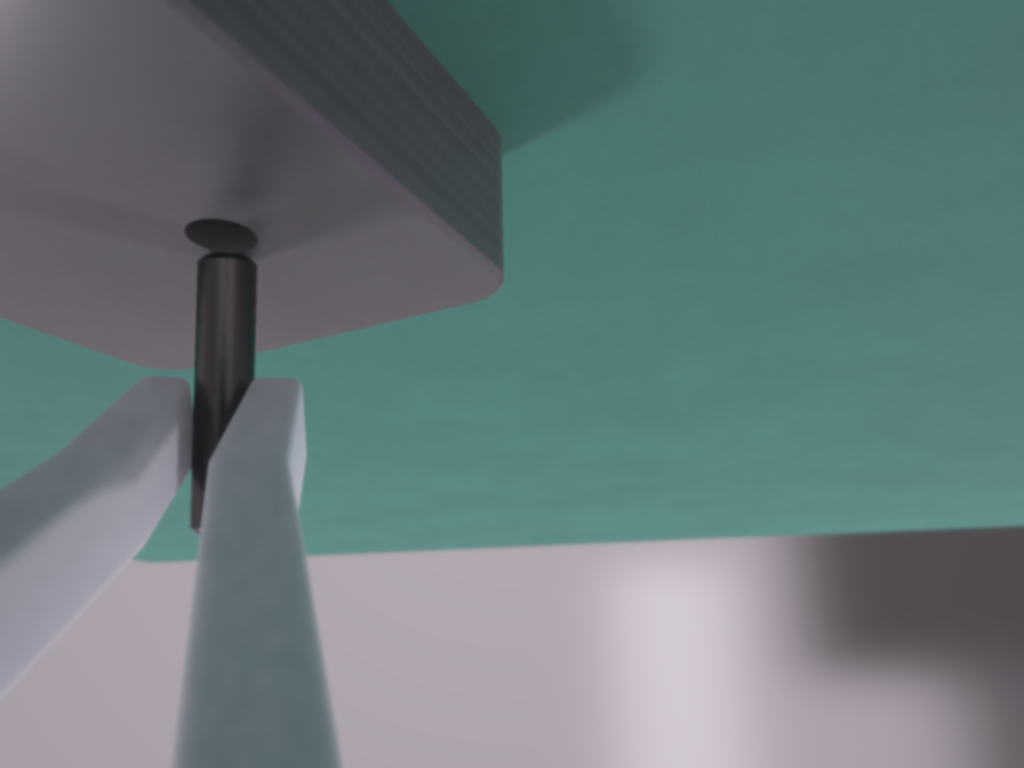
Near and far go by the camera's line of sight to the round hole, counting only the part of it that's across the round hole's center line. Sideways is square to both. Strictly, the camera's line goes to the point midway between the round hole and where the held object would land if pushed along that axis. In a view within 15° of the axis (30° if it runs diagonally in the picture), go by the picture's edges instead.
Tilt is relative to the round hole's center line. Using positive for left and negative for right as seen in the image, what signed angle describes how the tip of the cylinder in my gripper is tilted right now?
4°
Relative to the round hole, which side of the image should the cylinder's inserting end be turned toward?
Right
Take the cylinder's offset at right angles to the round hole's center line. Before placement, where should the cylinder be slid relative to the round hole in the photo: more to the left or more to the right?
It should be slid more to the left.
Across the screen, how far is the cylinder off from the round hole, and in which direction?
1.1 mm to the right
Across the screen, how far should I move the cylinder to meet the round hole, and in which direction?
1.1 mm to the left
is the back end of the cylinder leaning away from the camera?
yes
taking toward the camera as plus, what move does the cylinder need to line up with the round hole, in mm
+4.3 mm
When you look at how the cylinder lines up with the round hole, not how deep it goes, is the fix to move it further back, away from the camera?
No
